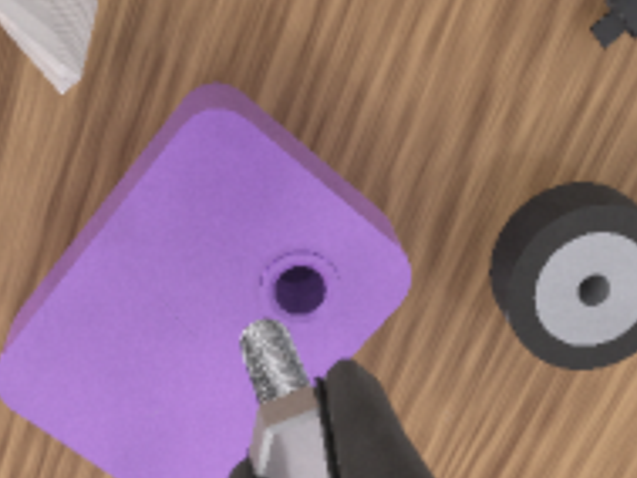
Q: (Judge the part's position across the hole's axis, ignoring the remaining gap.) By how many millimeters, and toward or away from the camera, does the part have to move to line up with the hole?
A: 4 mm away from the camera.
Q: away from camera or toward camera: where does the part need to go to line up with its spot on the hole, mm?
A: away from camera, 4 mm
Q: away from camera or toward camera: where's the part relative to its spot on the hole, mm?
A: toward camera, 4 mm
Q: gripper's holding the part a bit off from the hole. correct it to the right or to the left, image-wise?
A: to the right
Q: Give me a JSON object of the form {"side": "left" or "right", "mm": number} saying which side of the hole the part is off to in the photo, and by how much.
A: {"side": "left", "mm": 7}
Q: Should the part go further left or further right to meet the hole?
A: right
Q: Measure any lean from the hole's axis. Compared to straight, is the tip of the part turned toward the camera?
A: Yes
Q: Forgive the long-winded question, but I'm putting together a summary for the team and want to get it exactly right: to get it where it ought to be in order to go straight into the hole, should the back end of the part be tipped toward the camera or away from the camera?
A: Toward
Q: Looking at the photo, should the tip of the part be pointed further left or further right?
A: It should be pointed further right.
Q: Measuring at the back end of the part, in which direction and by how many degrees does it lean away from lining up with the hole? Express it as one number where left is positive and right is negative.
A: -6°
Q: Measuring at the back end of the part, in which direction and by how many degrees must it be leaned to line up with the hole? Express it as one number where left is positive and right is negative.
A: +6°
